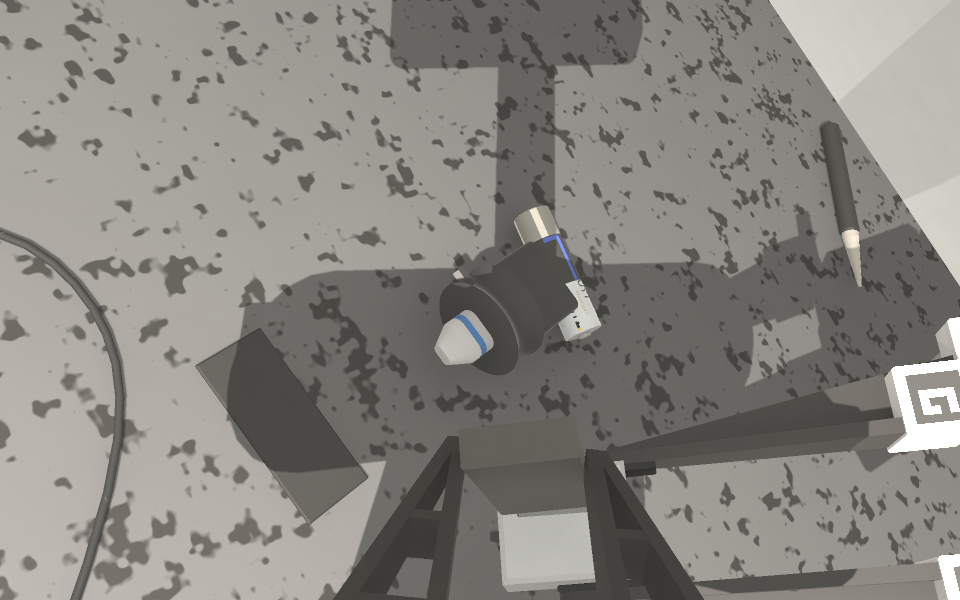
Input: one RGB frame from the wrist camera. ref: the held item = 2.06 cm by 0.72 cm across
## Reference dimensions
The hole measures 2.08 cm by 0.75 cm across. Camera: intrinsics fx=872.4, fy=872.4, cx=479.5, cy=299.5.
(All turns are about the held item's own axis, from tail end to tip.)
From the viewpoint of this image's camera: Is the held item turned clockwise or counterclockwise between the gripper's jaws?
Counterclockwise
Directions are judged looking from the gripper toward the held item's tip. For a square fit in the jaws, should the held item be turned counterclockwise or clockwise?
Clockwise
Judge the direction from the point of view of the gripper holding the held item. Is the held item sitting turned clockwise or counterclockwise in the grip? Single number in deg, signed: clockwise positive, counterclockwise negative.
-10
